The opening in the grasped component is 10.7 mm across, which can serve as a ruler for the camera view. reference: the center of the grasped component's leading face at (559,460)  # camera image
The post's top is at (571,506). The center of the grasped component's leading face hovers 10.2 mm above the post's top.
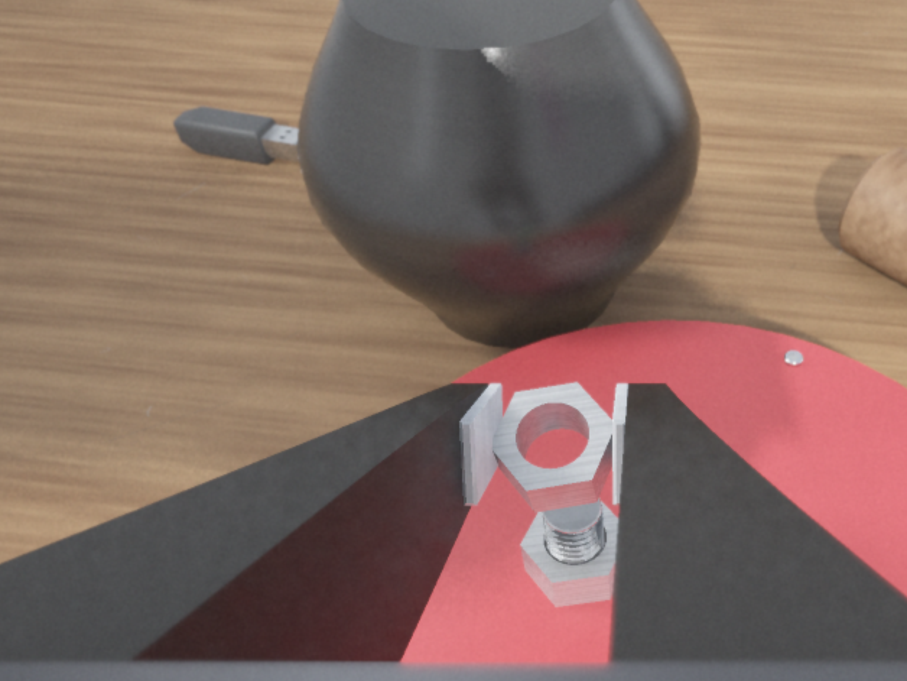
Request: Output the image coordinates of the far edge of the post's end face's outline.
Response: (569,482)
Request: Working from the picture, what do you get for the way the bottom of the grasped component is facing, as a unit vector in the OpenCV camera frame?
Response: [0.05, 0.45, 0.89]
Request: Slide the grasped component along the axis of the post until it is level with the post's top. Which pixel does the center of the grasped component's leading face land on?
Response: (564,498)
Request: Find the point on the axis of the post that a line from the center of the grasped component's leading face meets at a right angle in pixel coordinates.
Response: (568,468)
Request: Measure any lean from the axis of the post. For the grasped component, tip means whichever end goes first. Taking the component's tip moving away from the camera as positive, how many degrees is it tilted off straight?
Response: 12°
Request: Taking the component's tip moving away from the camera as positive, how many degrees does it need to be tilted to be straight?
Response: -12°
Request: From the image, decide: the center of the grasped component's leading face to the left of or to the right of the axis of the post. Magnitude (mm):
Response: 1.1 mm left
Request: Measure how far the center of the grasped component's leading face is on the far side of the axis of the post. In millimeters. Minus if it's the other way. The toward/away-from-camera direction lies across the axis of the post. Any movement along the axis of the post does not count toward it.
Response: +1.7
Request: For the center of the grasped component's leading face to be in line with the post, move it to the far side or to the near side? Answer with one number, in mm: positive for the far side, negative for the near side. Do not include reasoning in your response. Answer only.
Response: -1.7
